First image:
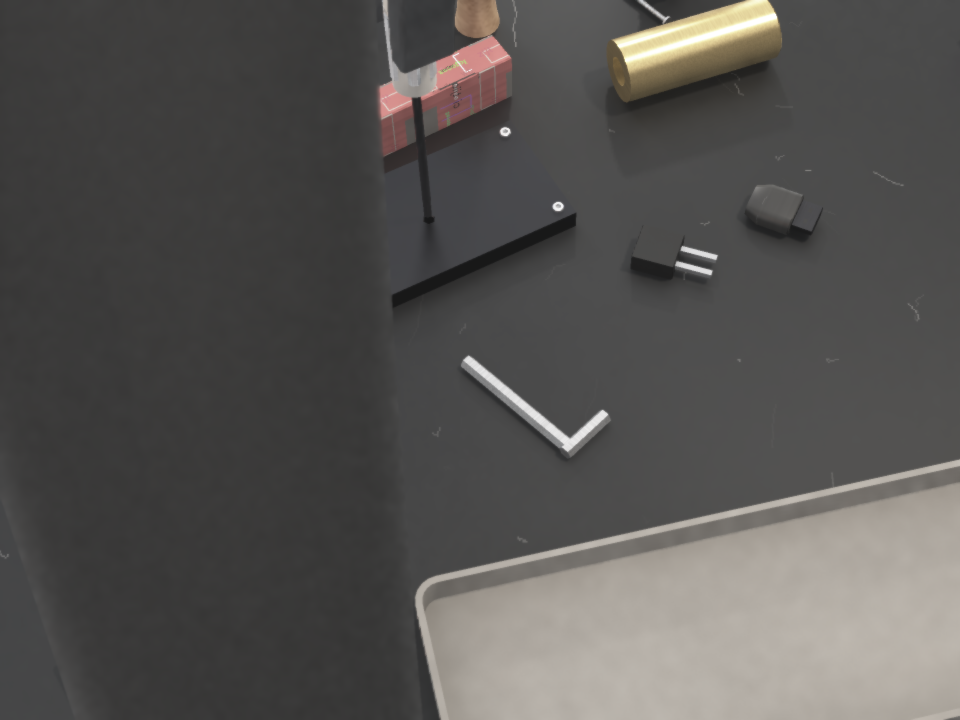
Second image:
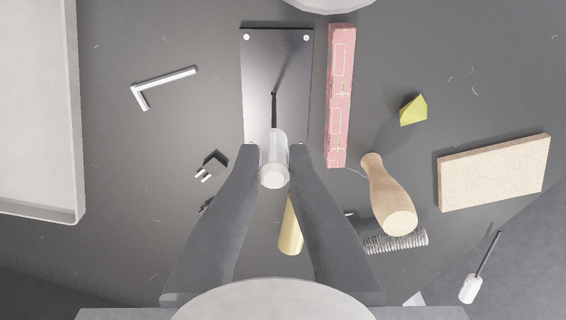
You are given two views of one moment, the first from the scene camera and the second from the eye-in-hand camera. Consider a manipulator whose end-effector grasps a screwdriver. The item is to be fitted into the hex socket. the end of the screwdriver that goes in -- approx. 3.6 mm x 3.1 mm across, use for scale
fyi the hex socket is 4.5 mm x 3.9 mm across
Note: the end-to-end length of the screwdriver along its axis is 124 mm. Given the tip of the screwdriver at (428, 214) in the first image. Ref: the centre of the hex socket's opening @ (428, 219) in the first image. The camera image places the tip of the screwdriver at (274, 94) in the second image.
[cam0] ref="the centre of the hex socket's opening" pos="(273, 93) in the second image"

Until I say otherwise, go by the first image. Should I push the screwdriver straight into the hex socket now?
Yes. It's lined up and straight, so push it straight in.
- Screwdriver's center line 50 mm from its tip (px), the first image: (420, 135)
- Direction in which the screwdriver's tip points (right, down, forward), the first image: [0.03, 0.53, 0.85]
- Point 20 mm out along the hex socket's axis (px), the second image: (273, 102)
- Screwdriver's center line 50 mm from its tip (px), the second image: (274, 119)
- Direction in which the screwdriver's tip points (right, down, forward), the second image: [-0.02, -0.53, 0.85]
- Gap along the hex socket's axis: 2.7 mm
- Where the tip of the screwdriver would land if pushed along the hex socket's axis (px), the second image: (274, 93)
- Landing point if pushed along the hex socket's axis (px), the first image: (428, 218)
